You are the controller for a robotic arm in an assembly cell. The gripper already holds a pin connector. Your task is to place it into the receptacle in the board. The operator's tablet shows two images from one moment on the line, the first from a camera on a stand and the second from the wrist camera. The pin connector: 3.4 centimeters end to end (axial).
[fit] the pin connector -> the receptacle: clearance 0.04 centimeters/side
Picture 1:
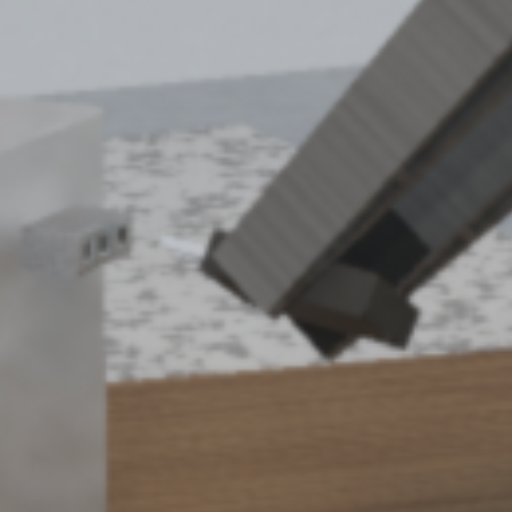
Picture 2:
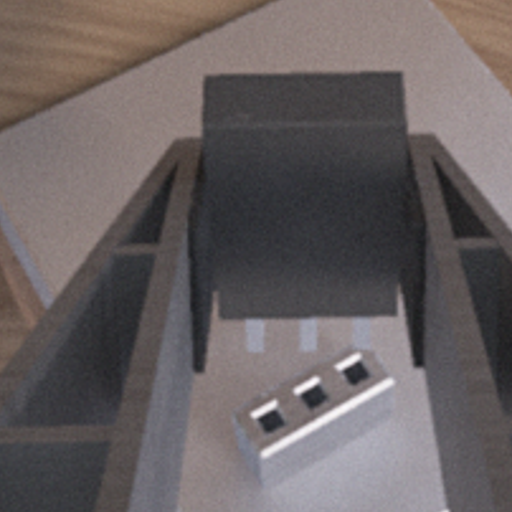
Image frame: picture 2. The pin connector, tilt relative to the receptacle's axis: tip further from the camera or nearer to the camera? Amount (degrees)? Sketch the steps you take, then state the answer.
If it were straight, the pin connector would be seen about 27° from end-on
It's seen about 35° from end-on
Its tail end leans 35 - 27 = 8° further from the camera, so its tip points nearer to the camera
Answer: 8° nearer
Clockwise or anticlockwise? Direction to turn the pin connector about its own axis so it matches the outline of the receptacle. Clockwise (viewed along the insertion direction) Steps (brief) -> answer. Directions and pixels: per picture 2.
Across its tip, its midline runs from (248, 345) to (369, 343)
Matched to the receptacle, that would run from (255, 370) to (359, 319)
So it's rolled about 30° clockwise
Answer: anticlockwise
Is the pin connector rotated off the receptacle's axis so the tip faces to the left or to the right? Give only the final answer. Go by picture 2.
left
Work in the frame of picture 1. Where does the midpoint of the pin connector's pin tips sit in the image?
(179, 252)
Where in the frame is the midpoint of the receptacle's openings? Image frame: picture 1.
(106, 243)
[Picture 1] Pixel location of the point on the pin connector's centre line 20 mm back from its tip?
(303, 287)
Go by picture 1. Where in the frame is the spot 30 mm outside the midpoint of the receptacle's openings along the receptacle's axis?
(300, 267)
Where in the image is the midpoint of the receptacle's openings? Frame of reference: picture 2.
(313, 394)
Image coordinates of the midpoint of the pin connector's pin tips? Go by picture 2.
(308, 344)
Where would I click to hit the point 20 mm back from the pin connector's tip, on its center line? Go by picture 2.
(306, 210)
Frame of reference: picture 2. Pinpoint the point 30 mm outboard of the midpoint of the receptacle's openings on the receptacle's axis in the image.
(301, 246)
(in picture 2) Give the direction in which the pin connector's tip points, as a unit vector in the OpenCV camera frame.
[0.01, 0.69, 0.72]
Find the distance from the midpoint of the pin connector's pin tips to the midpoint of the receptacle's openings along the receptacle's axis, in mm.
11.5
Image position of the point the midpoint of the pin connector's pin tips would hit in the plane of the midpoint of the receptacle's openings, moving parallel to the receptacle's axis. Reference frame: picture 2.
(312, 395)
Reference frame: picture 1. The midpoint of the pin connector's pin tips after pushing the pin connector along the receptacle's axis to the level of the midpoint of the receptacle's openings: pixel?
(106, 243)
